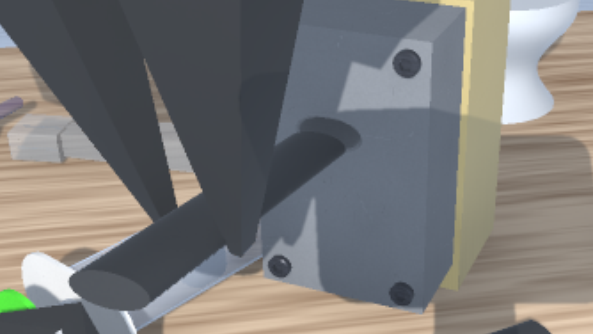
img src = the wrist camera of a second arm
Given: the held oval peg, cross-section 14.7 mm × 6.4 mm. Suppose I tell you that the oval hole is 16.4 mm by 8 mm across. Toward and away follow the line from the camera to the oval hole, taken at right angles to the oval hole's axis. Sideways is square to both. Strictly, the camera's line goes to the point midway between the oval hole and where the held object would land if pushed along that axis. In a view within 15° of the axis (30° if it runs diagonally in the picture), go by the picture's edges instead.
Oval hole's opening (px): (328, 134)
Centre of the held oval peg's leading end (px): (316, 145)
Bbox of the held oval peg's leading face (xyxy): [288, 131, 345, 158]
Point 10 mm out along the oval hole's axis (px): (311, 151)
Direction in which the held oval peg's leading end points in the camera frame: [0.34, -0.32, 0.89]
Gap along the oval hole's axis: 9.0 mm
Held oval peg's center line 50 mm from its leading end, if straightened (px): (211, 250)
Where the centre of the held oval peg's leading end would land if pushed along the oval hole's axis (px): (331, 130)
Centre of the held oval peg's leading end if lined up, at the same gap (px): (313, 149)
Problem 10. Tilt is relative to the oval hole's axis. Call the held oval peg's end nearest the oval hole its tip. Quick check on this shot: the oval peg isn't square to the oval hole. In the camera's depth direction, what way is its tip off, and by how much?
Away from the camera, 9°
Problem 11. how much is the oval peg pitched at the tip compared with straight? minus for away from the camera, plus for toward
-9°
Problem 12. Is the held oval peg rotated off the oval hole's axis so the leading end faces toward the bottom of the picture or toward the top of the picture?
Down
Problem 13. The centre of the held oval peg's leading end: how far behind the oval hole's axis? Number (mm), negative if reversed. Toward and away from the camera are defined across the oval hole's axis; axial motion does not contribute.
-1.6
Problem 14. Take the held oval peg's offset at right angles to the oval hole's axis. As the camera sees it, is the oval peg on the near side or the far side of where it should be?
the near side
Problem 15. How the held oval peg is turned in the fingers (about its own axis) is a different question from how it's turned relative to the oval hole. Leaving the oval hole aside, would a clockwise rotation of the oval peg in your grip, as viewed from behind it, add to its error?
No
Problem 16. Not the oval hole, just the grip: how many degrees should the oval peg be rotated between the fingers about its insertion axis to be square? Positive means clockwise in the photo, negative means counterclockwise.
4°
